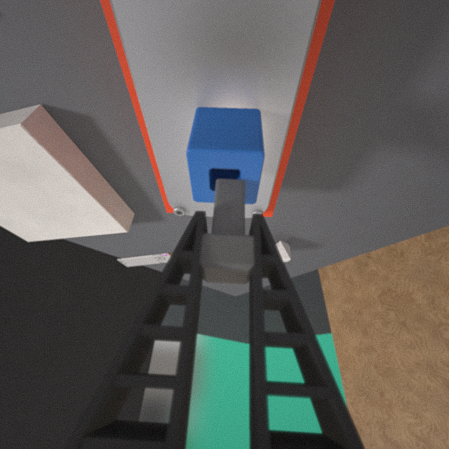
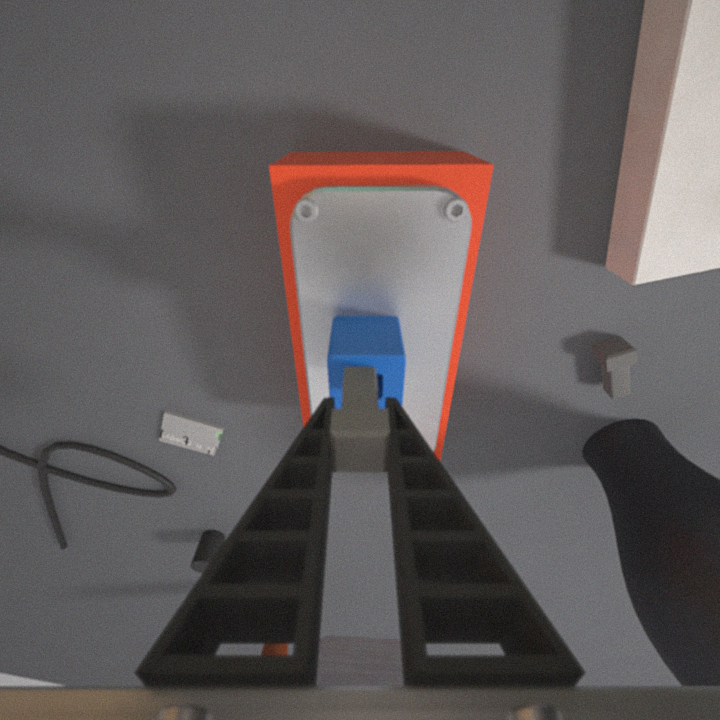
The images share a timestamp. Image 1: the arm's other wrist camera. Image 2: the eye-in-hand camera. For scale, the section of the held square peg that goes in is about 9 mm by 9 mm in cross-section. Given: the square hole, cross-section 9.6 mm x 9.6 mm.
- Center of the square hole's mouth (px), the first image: [224, 180]
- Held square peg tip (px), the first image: [230, 189]
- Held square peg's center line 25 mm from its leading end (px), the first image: [226, 261]
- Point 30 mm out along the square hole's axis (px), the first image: [219, 269]
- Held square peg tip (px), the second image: [360, 379]
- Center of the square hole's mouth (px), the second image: [366, 387]
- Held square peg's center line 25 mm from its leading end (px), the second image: [360, 441]
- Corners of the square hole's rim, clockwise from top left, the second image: [349, 373], [383, 373], [382, 399], [350, 399]
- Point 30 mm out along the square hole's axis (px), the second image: [367, 471]
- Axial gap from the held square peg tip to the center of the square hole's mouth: 0 mm
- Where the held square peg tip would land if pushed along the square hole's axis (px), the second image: [360, 378]
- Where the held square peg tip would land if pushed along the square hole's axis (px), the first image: [230, 188]
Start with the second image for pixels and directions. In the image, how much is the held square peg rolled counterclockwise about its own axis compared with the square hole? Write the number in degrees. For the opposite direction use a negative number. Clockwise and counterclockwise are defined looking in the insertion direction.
-0.3
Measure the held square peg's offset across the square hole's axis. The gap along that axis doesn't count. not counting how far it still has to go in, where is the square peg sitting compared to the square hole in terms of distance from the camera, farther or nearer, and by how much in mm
nearer, 3 mm
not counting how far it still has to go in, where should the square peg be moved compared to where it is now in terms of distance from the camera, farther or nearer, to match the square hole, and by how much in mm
farther, 3 mm
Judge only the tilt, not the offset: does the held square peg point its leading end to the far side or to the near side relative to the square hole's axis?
Far side
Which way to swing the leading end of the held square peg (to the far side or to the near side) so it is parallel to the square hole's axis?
Near side
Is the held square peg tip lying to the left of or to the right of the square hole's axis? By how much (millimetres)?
Left, 2 mm
